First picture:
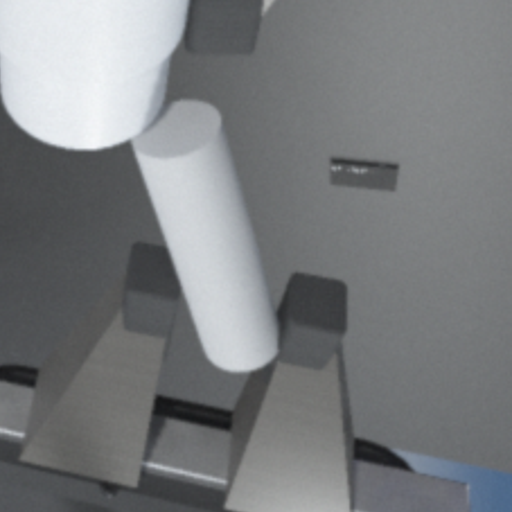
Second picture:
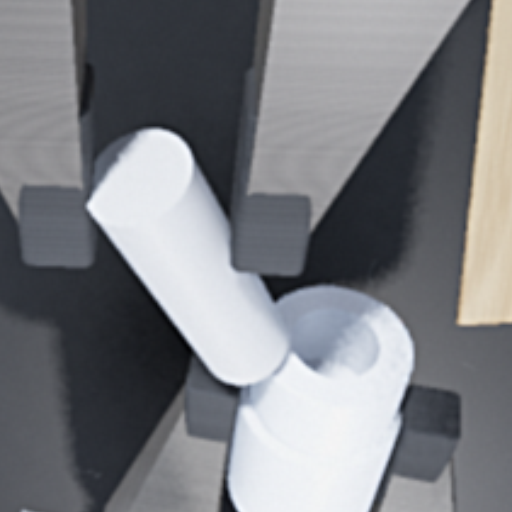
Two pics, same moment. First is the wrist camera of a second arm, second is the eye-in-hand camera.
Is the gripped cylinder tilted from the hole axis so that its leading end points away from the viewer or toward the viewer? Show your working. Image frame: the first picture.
Leading end at x=175, y=128
50 mm back along its center line: x=240, y=334
If it were straight, that would be at x=151, y=278
The difference has a component of 55.3 px toward the viewer
At about 4.67 px/mm, that's 55.3 / 4.67 = 11.8 mm
Its rear end leans asin(11.8 / 50) = 14° that way, so its leading end points away from the viewer
=> Away
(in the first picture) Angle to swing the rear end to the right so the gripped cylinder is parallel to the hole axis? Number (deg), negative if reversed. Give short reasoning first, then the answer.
Leading end at x=175, y=128
50 mm back along its center line: x=240, y=334
If it were straight, that would be at x=151, y=278
The difference has a component of 88.2 px to the right
At about 5.23 px/mm, that's 88.2 / 5.23 = 16.9 mm
Its rear end leans asin(16.9 / 50) = 20° that way, so its leading end points to the left
=> -20
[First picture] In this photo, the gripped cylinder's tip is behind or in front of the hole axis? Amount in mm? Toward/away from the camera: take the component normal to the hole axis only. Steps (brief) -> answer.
The first picture: leading end at x=175, y=128, hole at x=82, y=84
The second picture: leading end at x=245, y=343, hole at x=335, y=343
Let g be the gap along the axis, d the offset away from the first picture's camera, and s the offset to the right in the first picture
s ≈ 15.5 mm
In the first picture it looks 6.7 mm out along the axis: 0.64 g - 0.76 d + 0.06 s = 6.7
In the second picture it looks -3.9 mm out along the axis: 0.64 g + 0.76 d - 0.14 s = -3.9
Solving: g = 3.2 mm, d = -4.9 mm
=> In front, 4.9 mm
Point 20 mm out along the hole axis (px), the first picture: x=80, y=155
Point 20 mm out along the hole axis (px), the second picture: x=355, y=265
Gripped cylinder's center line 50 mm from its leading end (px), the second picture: x=141, y=183
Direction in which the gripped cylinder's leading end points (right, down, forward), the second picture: [0.38, 0.45, 0.81]
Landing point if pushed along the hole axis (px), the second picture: x=243, y=354
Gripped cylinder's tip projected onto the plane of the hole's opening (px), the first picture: x=177, y=116
